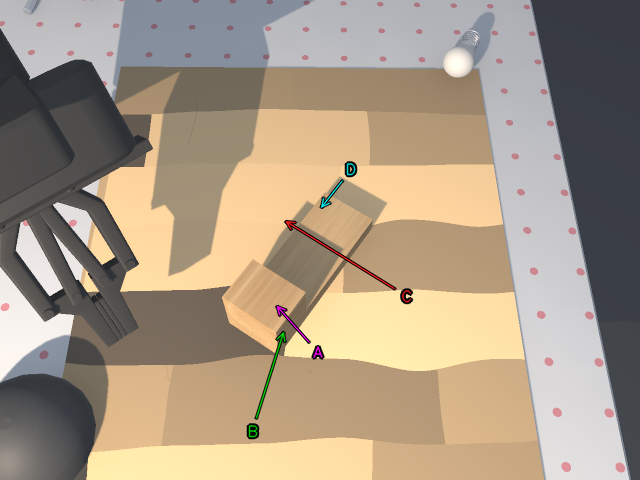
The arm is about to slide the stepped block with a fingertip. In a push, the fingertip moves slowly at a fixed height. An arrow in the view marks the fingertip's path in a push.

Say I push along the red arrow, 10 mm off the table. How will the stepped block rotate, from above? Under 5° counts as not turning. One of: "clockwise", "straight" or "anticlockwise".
anticlockwise

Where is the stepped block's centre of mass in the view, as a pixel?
[290, 281]
